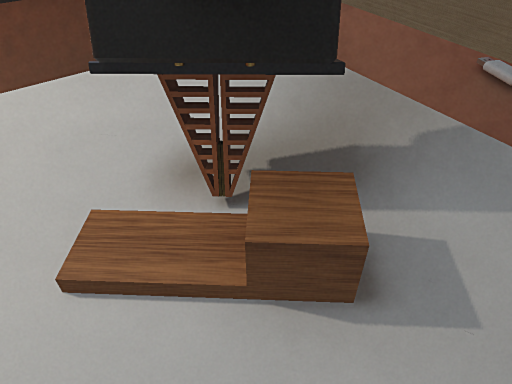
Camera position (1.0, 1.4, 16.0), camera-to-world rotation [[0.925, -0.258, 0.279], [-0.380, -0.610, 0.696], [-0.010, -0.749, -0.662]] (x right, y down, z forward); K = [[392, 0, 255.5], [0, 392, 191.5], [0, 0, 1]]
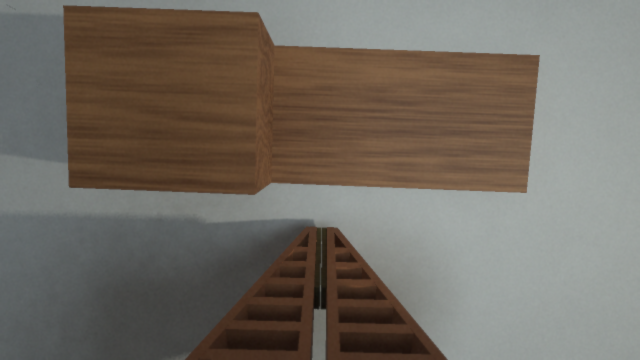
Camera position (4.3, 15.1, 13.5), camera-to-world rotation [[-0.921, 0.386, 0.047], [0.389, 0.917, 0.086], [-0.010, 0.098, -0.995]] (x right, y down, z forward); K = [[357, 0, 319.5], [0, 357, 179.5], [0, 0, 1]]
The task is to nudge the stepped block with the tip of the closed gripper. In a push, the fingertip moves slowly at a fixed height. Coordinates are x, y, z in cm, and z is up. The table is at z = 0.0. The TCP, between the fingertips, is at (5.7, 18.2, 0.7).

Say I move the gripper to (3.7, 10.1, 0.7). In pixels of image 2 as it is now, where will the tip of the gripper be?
(283, 4)

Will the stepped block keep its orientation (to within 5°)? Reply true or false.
false
